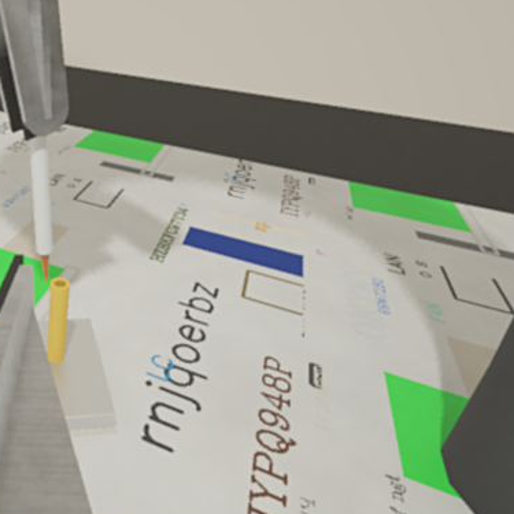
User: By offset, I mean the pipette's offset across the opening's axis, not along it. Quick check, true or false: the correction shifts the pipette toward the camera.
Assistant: False
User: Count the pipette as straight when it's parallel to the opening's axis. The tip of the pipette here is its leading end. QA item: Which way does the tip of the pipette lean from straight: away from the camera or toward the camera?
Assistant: The tip leans 8° toward the camera.
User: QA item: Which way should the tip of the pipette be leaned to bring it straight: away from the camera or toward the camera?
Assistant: The tip should be leaned 8° away from the camera.
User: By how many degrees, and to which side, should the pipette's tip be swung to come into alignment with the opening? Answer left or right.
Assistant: 5 degrees, left
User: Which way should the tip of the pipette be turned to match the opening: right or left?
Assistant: Left
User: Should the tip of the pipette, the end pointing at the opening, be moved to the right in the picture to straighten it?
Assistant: No
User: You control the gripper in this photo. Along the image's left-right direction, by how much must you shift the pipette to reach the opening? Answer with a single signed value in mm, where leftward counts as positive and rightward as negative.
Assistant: -7.5 mm
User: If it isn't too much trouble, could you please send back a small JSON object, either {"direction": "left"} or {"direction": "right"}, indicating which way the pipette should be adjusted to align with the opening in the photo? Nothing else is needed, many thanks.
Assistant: {"direction": "right"}
